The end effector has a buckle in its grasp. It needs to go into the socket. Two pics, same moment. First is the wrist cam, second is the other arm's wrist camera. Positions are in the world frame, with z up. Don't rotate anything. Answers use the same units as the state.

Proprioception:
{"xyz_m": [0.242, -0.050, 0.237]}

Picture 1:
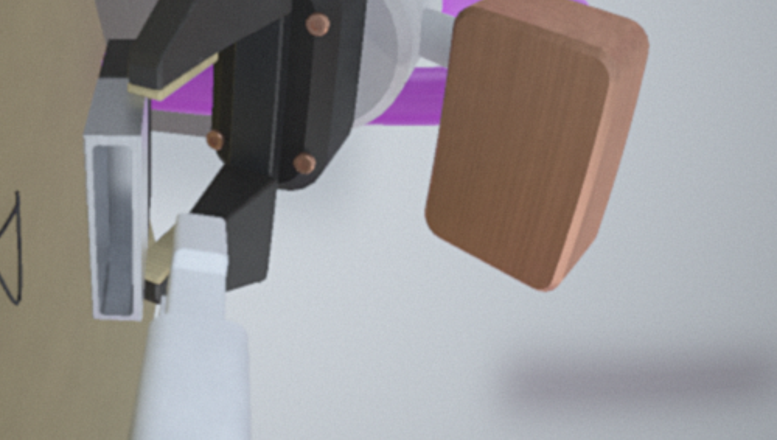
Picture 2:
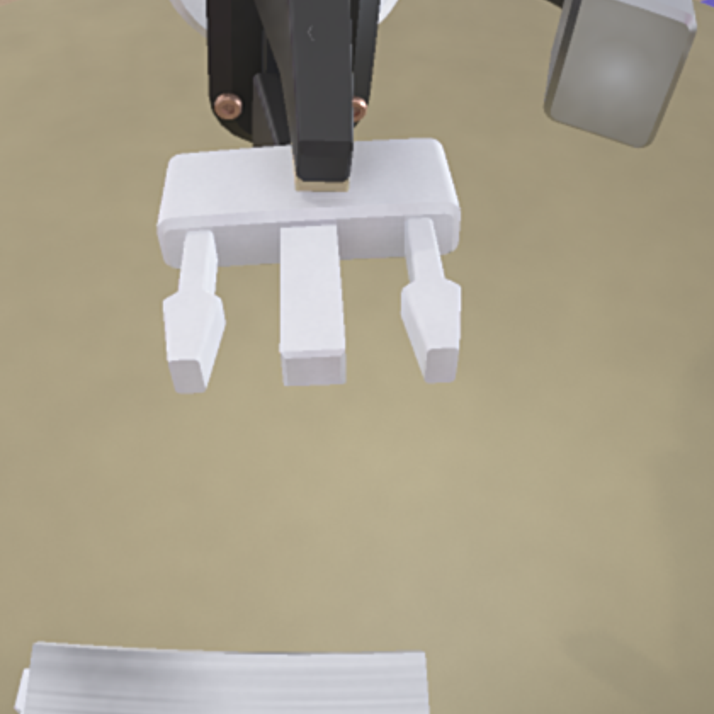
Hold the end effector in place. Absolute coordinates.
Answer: [0.242, -0.050, 0.237]
